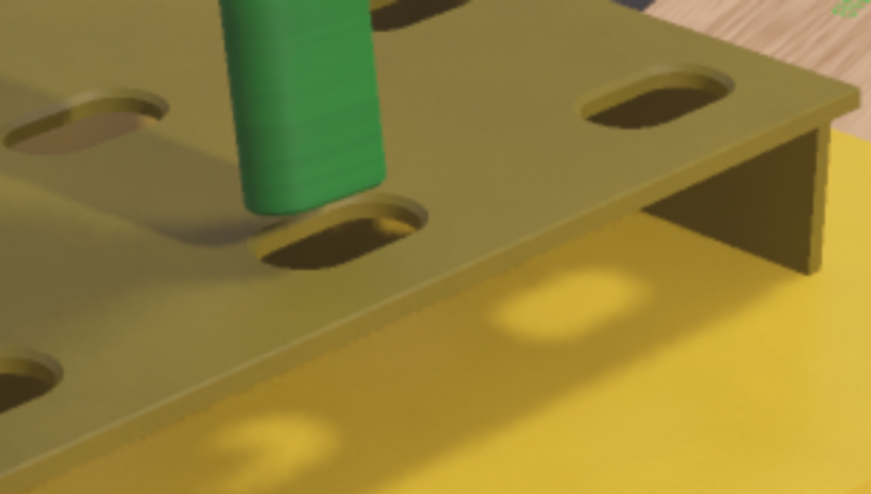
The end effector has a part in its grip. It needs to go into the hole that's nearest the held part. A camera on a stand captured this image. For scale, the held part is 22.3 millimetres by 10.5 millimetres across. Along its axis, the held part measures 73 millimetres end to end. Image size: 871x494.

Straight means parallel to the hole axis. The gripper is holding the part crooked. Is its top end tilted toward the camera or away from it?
away

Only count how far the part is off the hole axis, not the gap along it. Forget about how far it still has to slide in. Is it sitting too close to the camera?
Yes

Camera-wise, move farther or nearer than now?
Farther

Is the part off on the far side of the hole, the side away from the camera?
No

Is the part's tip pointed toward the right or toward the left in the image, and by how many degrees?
Toward the right, 5°

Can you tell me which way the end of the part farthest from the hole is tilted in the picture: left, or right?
Left

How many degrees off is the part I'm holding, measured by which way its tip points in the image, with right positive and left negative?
5°

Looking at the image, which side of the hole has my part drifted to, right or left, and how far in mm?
Left, 3 mm

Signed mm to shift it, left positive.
-3 mm

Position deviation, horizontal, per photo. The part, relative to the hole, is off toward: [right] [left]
Left
